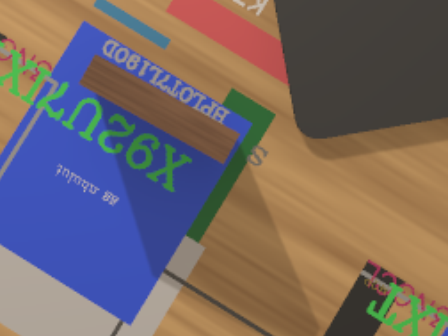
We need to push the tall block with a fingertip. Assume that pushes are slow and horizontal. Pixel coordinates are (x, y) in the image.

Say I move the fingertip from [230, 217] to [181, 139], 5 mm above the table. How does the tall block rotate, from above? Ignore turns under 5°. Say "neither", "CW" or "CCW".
CCW
